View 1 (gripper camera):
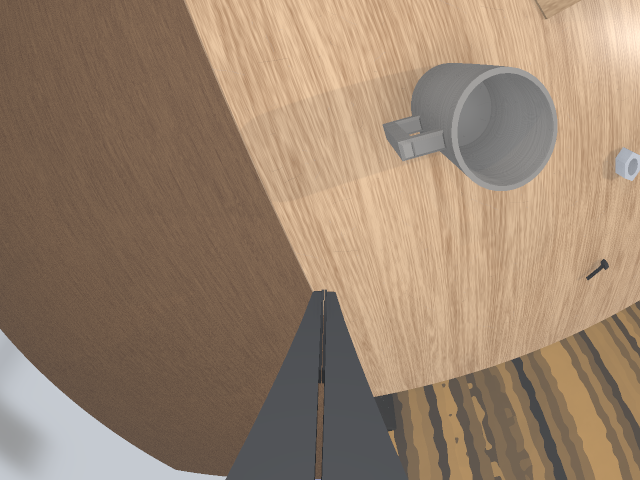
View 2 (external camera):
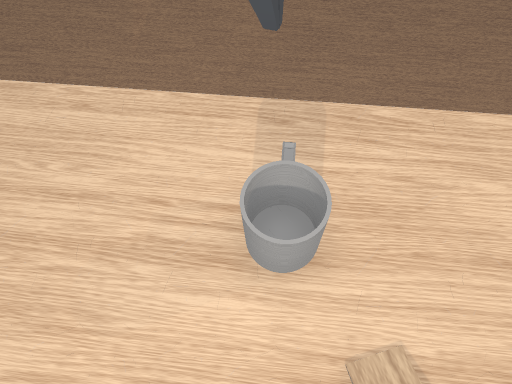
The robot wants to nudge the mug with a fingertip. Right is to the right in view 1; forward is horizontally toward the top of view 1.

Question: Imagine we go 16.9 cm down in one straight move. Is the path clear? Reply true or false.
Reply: false
